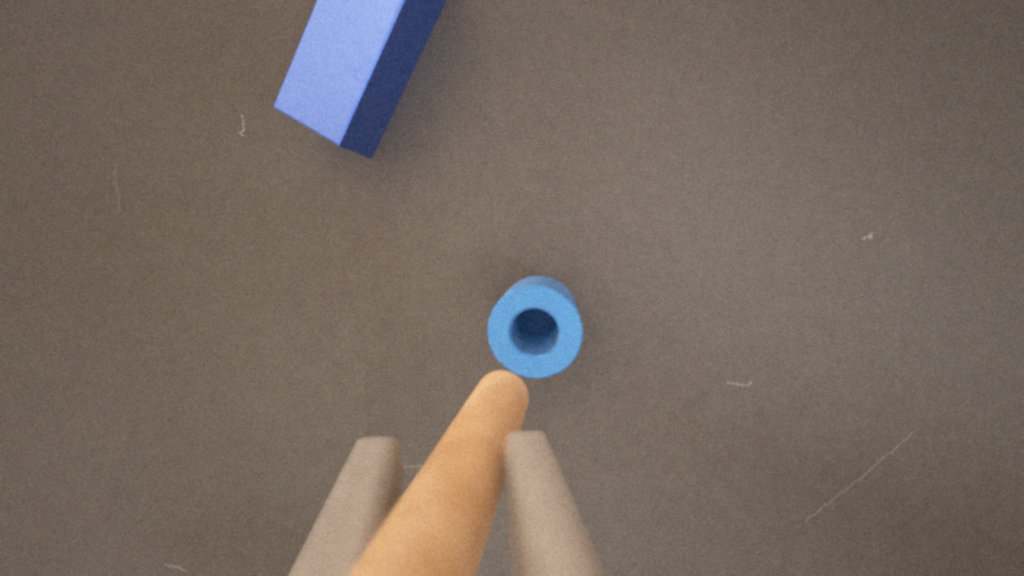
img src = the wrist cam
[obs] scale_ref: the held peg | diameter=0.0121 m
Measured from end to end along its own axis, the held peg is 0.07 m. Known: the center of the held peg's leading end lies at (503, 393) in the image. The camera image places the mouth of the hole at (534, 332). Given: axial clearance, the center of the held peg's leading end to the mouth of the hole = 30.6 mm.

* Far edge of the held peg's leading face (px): (498, 411)
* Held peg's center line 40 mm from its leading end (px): (445, 515)
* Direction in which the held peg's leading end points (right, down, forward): [0.18, -0.13, 0.98]
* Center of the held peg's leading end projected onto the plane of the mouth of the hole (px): (516, 353)
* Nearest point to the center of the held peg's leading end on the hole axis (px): (526, 366)
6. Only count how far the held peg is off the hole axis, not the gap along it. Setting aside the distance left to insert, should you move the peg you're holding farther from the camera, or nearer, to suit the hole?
Nearer
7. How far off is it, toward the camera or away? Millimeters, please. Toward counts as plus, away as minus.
-8 mm
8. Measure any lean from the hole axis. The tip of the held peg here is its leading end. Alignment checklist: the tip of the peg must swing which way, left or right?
left
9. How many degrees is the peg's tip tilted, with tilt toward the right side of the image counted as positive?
3°
